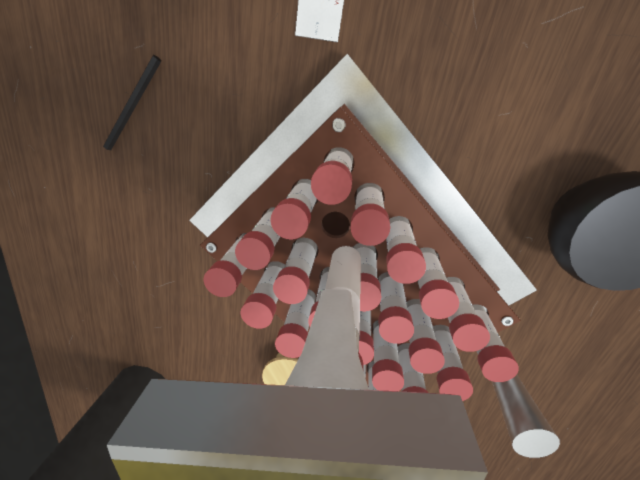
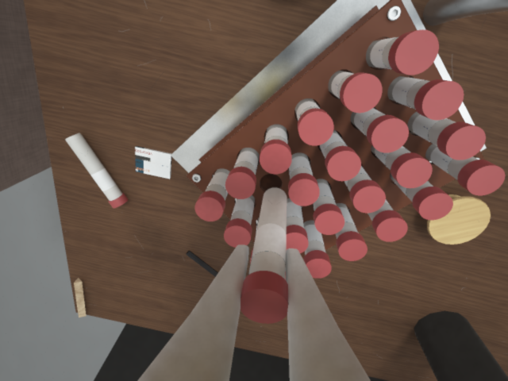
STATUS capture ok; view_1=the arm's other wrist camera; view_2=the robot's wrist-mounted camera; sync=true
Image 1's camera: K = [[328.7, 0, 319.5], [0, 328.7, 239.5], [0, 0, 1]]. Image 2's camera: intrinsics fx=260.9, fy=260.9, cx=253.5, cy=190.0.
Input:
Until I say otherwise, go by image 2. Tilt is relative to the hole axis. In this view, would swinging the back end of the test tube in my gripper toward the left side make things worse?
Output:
Yes
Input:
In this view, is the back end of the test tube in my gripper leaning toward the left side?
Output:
Yes
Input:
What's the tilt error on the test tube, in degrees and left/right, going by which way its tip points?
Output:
2° right
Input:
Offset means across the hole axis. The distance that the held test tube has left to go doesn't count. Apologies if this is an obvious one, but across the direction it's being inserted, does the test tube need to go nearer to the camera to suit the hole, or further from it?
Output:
further
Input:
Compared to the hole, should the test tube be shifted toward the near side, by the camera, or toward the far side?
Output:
Toward the far side, 7.3 mm.
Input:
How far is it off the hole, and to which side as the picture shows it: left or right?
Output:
2.9 mm to the right
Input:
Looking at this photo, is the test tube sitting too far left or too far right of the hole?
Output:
It's sitting too far right.
